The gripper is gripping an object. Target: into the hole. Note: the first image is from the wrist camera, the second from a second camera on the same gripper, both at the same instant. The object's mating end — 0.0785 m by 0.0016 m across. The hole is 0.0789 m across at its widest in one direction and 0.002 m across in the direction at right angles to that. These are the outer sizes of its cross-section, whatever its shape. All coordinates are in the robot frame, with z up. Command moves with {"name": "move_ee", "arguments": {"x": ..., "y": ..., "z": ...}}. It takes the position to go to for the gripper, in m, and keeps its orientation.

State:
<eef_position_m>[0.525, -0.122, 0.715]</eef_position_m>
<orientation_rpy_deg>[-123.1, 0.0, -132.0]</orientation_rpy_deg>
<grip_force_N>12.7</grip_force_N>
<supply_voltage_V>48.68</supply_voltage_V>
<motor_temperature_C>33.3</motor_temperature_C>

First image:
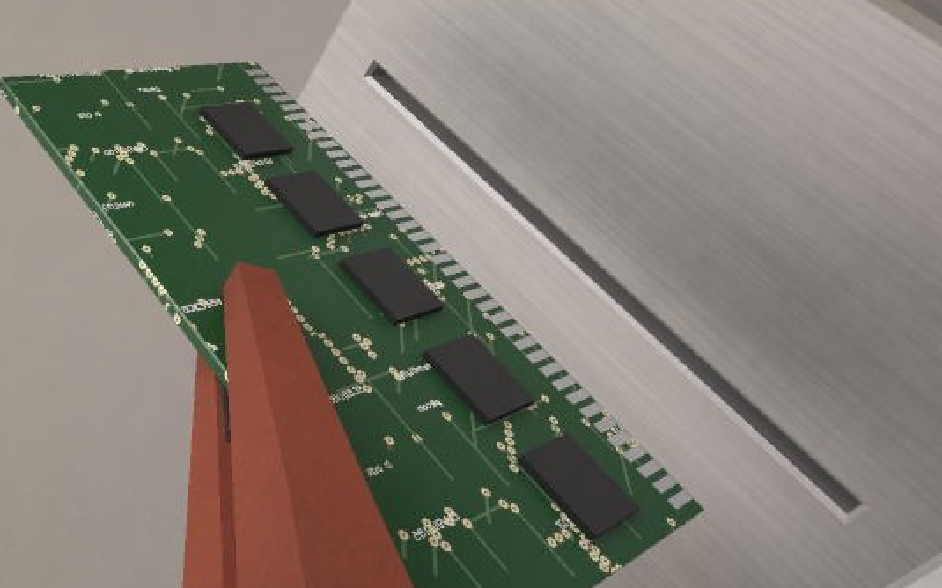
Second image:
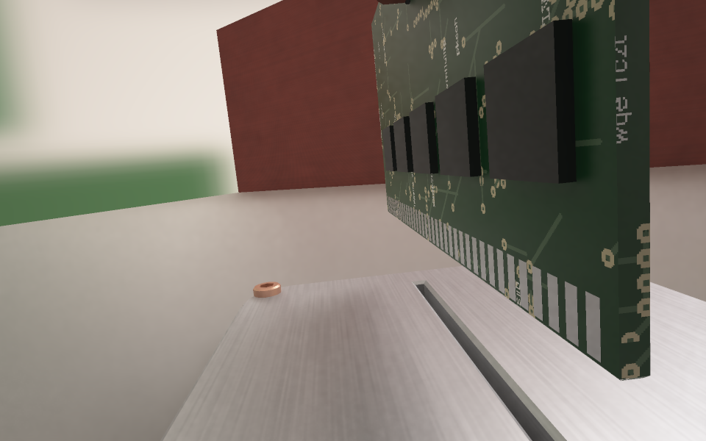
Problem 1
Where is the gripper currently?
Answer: [0.525, -0.122, 0.715]
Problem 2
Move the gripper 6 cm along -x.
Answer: {"name": "move_ee", "arguments": {"x": 0.465, "y": -0.122, "z": 0.715}}
